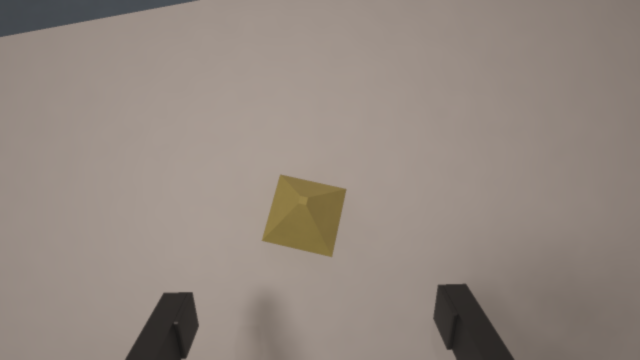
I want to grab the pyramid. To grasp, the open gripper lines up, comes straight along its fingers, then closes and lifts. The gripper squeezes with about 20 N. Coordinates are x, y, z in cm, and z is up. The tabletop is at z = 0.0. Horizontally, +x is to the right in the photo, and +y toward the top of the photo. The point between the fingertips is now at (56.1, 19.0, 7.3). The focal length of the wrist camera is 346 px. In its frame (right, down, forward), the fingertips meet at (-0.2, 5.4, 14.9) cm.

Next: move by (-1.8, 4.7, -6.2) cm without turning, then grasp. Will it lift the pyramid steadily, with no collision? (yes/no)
no

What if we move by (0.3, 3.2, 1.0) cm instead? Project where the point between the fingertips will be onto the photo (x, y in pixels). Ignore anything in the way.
(323, 227)

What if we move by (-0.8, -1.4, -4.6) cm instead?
(302, 330)
